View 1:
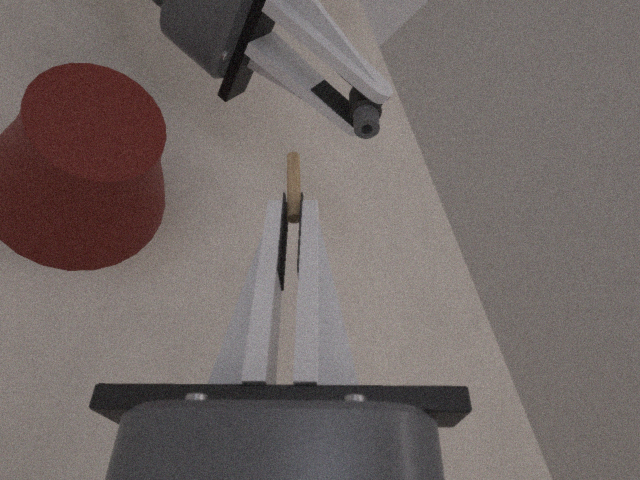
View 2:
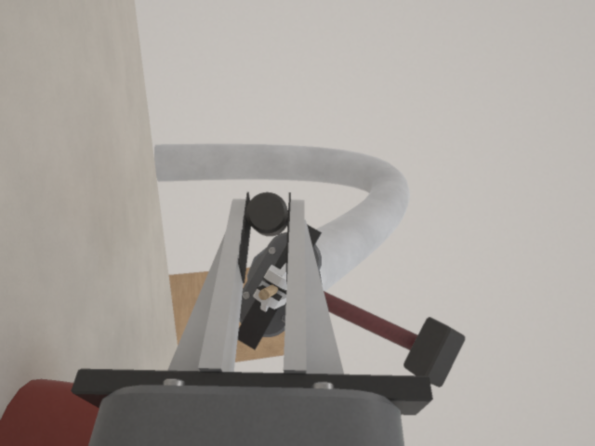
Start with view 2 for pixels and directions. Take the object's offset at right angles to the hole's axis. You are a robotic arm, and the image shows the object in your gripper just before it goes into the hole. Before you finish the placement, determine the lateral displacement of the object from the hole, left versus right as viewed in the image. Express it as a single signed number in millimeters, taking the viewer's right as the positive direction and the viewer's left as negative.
-5.4 mm
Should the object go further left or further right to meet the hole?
right
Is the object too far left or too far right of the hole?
left
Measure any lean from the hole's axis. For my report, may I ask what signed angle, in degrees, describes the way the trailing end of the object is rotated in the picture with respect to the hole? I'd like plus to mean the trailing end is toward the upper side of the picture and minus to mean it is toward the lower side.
+2°
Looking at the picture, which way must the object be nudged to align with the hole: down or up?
Up
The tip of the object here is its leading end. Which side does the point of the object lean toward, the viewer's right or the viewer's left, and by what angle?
The viewer's left, 4°
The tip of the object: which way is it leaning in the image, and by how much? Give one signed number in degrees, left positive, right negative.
4°
